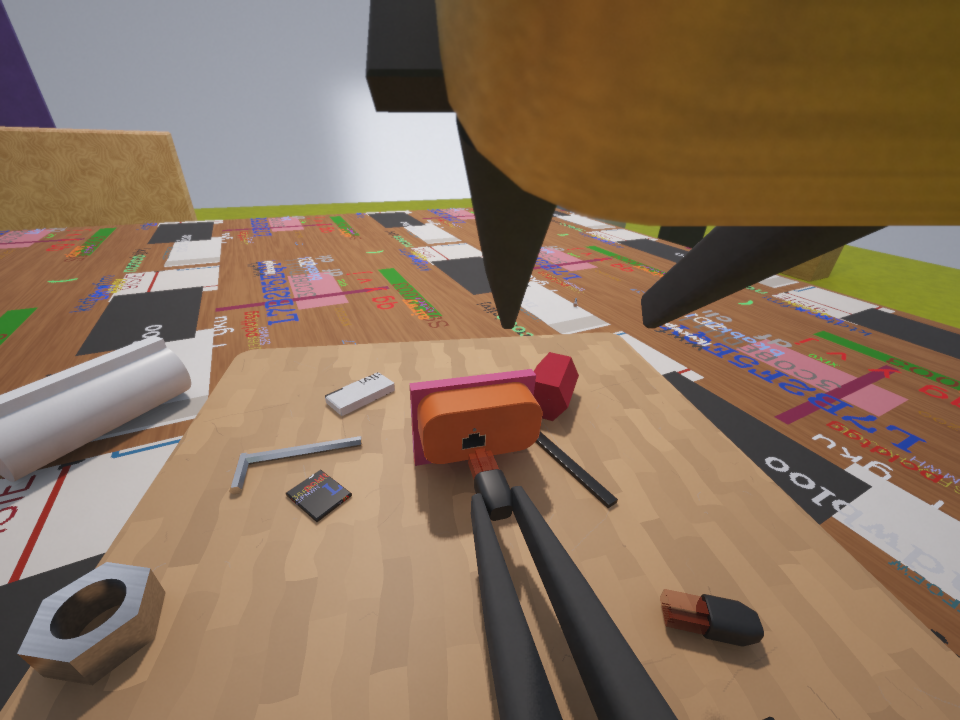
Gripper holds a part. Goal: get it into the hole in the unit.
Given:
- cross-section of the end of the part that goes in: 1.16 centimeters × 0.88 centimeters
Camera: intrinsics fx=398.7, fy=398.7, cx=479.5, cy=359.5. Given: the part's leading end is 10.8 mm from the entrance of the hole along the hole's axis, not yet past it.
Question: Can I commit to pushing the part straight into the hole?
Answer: Yes. It's lined up and straight, so guide it straight in.
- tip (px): [479, 456]
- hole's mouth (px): [473, 442]
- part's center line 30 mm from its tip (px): [498, 504]
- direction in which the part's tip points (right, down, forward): [-0.27, -0.50, 0.82]
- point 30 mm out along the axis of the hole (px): [490, 485]
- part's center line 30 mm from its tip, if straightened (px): [498, 504]
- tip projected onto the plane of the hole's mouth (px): [473, 442]
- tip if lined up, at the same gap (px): [479, 456]
